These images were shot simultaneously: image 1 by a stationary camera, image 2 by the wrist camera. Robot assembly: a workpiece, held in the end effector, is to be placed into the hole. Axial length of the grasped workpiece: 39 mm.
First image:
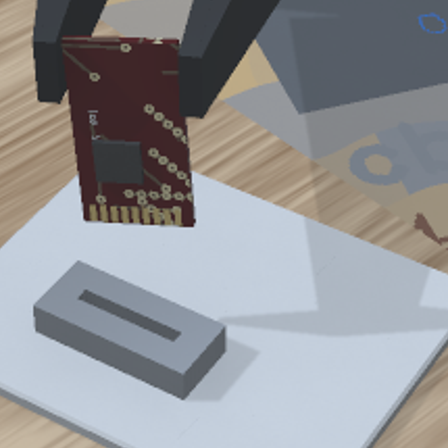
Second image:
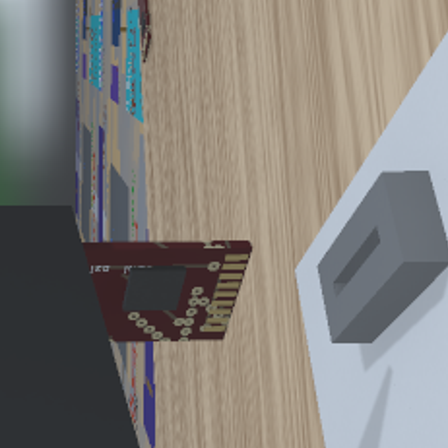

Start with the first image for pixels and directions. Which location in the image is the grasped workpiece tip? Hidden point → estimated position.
x=139, y=222
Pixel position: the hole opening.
x=128, y=315
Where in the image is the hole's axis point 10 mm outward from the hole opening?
x=127, y=276
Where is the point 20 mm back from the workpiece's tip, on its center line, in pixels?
x=129, y=132
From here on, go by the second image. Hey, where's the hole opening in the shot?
x=354, y=264
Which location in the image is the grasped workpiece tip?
x=236, y=292
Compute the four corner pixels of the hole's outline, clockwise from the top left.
x=376, y=225, x=380, y=242, x=335, y=298, x=332, y=283
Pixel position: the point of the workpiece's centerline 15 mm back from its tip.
x=145, y=293
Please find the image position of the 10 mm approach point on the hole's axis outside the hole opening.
x=293, y=264
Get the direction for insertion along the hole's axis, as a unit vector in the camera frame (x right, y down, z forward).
[1.00, -0.01, -0.01]
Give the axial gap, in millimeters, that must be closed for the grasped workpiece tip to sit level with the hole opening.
19.8 mm
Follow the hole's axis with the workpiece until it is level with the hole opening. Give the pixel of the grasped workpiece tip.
x=360, y=291
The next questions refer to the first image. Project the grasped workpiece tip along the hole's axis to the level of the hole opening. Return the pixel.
x=142, y=299
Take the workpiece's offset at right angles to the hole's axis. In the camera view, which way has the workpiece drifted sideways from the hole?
To the right
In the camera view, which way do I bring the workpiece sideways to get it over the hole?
To the left
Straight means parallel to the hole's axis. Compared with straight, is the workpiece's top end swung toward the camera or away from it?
The top end is swung away from the camera.
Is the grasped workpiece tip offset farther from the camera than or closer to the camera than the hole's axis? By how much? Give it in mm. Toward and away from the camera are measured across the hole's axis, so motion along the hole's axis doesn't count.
4.0 mm farther
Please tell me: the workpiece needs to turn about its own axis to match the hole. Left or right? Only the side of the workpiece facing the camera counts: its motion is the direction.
Left
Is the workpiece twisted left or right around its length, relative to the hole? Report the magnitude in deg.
22° right
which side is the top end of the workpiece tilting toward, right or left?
left
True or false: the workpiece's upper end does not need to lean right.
false
